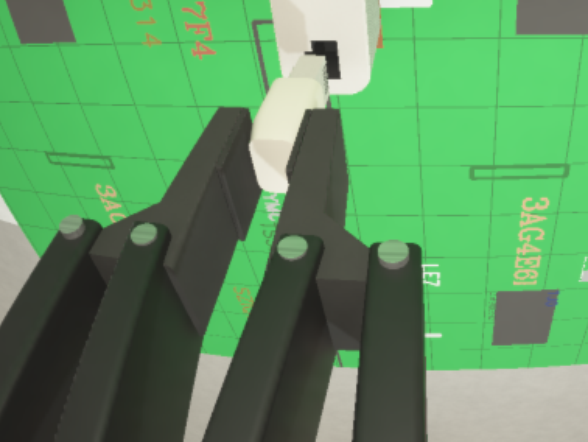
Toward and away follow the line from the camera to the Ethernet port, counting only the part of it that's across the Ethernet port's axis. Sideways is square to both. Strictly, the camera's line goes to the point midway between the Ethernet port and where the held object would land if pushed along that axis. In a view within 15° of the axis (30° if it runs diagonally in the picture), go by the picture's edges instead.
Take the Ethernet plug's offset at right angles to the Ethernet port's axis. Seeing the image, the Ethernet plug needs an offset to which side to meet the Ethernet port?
The right
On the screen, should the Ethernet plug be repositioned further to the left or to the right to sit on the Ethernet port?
It should be repositioned further to the right.
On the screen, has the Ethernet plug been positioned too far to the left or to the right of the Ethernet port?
It has been positioned too far to the left.
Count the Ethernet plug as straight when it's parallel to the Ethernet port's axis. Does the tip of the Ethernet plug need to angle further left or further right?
Further left
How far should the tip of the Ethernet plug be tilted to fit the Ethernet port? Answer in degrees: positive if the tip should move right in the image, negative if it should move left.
-3°
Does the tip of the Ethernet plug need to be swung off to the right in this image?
No.
